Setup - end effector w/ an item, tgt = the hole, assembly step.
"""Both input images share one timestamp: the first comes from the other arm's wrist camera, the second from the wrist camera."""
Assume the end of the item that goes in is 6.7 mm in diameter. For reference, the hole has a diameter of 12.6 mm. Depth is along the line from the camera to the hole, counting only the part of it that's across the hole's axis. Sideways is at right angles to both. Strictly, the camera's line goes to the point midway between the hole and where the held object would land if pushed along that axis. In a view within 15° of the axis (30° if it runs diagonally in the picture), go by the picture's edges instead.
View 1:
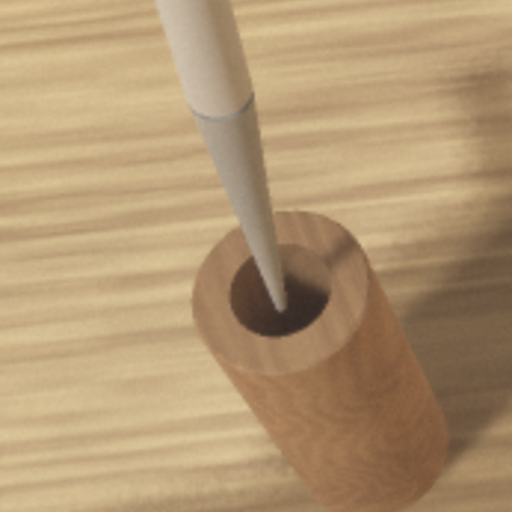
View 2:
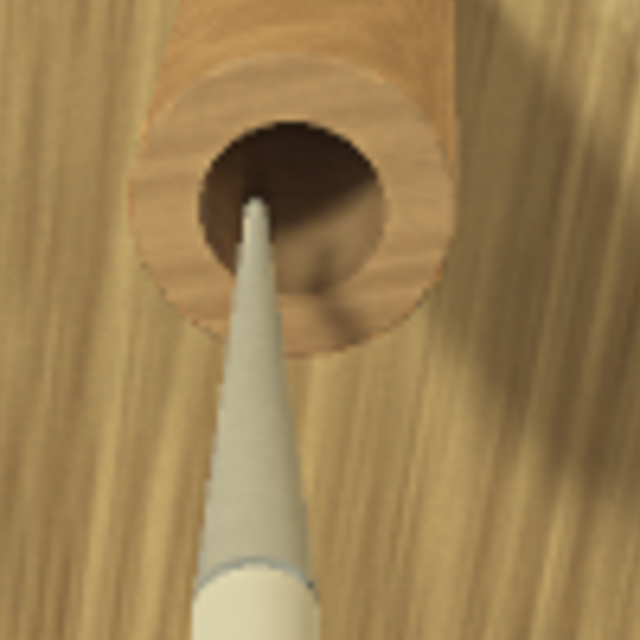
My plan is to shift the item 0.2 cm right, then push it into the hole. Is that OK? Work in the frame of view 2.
Not yet. Tilt the item's rear end 4 degrees left and 6 degrees towards the camera, pivoting on its tip. Then make that move, and guide it straight in.
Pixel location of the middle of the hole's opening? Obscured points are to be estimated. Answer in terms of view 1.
[280, 290]
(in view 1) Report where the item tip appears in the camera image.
[281, 305]
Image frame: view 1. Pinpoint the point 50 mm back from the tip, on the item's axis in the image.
[210, 61]
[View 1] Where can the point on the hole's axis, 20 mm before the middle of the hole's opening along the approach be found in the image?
[236, 215]
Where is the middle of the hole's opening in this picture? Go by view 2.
[292, 210]
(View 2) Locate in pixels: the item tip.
[255, 210]
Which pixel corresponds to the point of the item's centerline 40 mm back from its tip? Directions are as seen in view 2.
[255, 562]
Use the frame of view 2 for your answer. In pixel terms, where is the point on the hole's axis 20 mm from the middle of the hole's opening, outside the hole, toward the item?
[276, 332]
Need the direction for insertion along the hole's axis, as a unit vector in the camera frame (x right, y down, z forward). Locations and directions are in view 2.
[0.06, -0.47, 0.88]
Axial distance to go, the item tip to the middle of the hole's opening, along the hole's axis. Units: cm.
0.1 cm
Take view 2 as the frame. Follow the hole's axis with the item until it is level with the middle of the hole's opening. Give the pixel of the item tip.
[256, 207]
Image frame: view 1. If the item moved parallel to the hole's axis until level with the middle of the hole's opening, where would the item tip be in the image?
[282, 307]
